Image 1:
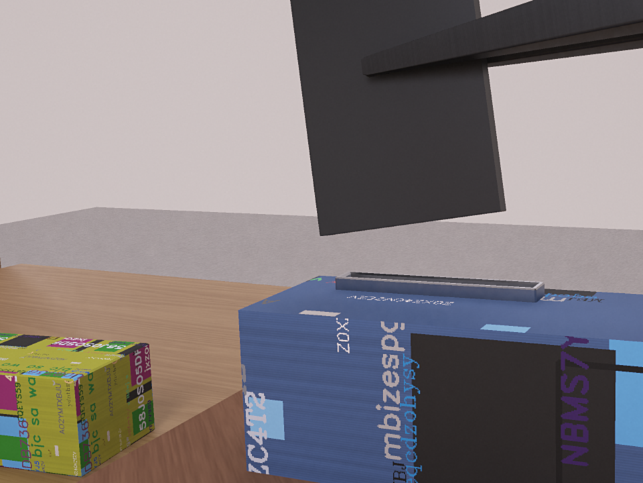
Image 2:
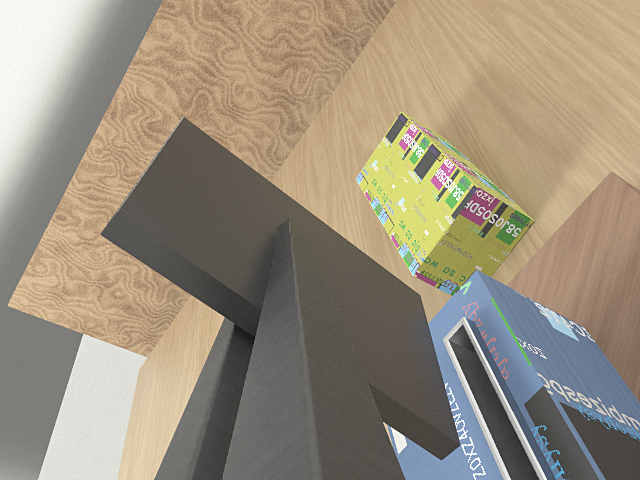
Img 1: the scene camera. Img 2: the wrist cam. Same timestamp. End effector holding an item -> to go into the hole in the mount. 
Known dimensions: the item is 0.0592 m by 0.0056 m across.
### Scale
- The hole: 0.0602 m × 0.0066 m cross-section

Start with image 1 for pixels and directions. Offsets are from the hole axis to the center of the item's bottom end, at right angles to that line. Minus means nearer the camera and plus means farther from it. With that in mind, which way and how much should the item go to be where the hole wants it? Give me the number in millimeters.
-2.6 mm

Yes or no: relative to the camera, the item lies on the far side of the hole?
Yes

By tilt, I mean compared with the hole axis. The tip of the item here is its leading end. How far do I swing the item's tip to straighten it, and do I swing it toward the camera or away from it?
9°, away from the camera

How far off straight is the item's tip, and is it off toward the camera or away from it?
9°, toward the camera

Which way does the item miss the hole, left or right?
left

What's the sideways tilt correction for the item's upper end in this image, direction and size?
Right, 6°

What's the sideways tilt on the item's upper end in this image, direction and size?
Left, 6°
